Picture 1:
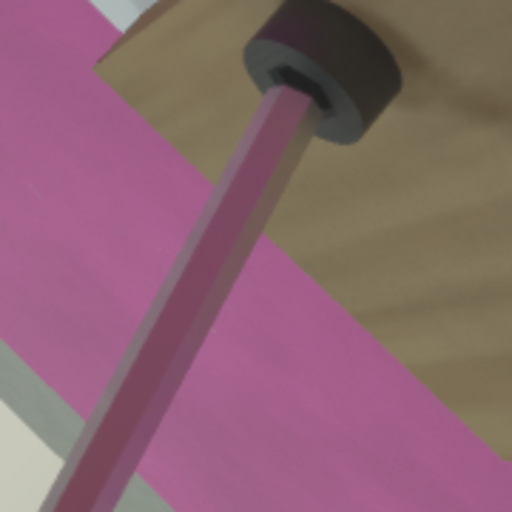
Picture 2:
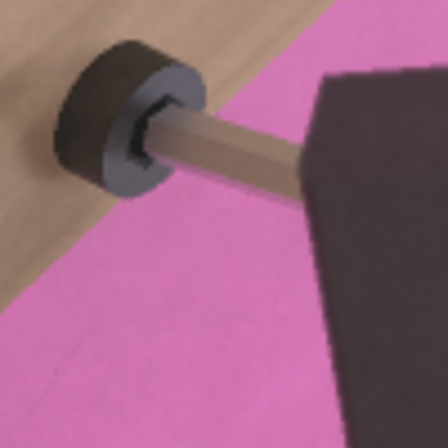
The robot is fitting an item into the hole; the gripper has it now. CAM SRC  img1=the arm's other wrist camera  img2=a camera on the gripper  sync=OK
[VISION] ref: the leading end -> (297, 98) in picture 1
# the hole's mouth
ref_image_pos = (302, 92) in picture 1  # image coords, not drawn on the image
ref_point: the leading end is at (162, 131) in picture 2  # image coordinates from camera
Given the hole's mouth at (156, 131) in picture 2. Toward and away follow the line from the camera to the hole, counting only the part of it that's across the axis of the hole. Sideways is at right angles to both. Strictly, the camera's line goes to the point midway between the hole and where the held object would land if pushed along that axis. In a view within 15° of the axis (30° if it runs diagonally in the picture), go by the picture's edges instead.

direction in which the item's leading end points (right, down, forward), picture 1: [0.48, -0.83, 0.26]
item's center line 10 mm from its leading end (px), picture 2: (250, 161)
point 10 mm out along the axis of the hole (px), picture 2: (248, 178)
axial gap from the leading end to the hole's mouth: 1 mm
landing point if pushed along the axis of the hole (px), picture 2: (157, 129)
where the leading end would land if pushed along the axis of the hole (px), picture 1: (301, 93)

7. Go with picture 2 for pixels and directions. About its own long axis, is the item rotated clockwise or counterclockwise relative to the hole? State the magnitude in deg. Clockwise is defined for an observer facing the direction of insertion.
9 deg clockwise

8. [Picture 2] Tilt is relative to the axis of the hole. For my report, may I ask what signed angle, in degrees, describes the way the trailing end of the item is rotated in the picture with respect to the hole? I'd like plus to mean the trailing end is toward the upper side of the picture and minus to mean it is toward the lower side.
+6°

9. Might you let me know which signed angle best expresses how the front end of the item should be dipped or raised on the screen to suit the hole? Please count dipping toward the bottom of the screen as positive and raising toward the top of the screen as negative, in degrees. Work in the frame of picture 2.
-6°

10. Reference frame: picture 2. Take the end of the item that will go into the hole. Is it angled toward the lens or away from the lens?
Away from the lens

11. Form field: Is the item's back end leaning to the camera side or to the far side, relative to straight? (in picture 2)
The back end leans 10° to the camera side.
